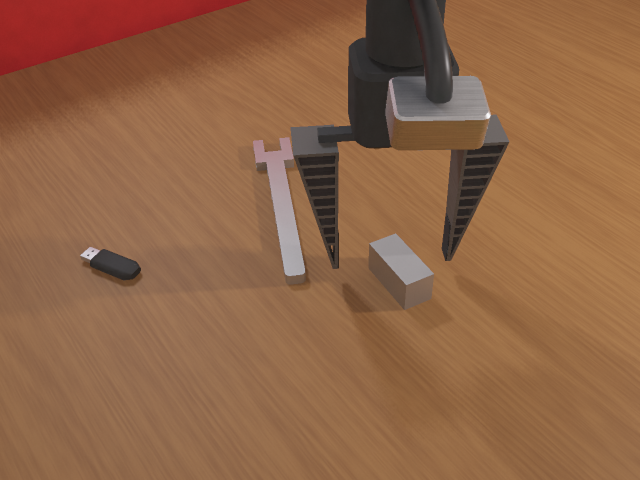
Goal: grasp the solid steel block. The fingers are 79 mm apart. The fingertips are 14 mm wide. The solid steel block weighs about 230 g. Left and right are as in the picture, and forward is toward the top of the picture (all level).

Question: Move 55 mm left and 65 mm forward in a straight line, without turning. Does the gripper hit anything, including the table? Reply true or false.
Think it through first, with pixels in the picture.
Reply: Path of the gripper's tip: [390, 258] to [317, 205]
Height above the table: 16 mm to 16 mm
Nothing is in the way.
Answer: false
